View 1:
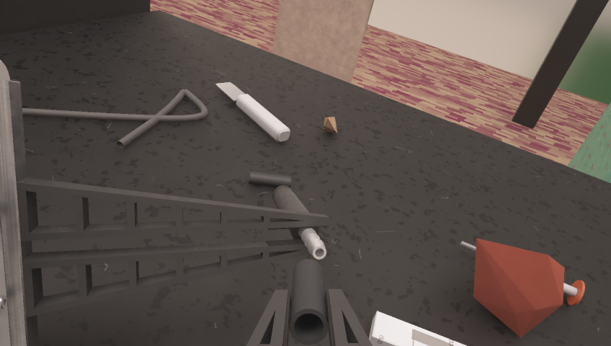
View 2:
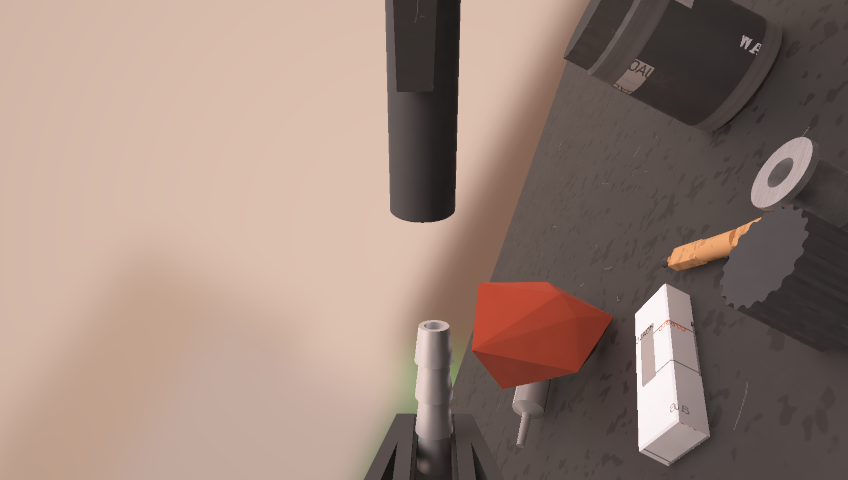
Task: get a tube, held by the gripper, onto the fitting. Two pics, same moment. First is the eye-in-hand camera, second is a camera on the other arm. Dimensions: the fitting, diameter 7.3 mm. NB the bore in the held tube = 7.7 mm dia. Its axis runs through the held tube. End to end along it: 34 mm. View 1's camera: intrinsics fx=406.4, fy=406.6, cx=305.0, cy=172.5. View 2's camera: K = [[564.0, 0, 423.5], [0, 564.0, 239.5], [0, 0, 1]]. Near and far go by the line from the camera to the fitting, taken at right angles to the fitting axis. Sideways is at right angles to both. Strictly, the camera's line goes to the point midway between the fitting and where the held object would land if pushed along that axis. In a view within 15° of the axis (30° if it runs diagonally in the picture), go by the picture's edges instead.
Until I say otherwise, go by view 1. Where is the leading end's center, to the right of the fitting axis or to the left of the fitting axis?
left

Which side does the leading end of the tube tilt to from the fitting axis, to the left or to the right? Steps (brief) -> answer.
Leading end at (308,272)
30 mm back along its center line: (308,318)
If it were straight, that would be at (330,316)
The difference has a component of 19.3 px to the left
At about 3.69 px/mm, that's 19.3 / 3.69 = 5.2 mm
Its tail end leans asin(5.2 / 30) = 10° that way, so its leading end points to the right
So: right

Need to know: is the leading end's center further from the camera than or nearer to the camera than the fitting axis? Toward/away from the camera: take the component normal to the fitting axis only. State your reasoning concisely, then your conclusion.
View 1: leading end at (308,272), fitting at (319,252)
View 2: leading end at (422,210), fitting at (433,325)
Let g be the gap along the axis, d the offset away from view 1's camera, and s the offset to the right in view 1
s ≈ -7.5 mm
In view 1 it looks 3.5 mm out along the axis: 0.42 g + 0.91 d + 0.05 s = 3.5
In view 2 it looks 18.0 mm out along the axis: 0.93 g + 0.19 d + 0.32 s = 18.0
Solving: g = 23.3 mm, d = -6.5 mm
So: nearer
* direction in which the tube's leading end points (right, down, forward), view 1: [0.00, -0.17, 0.99]
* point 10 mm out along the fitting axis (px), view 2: (433,273)
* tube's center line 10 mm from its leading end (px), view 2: (422,149)
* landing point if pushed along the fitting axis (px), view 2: (423,347)
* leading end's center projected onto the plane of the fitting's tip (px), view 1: (296,249)

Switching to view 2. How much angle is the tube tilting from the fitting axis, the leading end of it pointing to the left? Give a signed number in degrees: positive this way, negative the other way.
+1
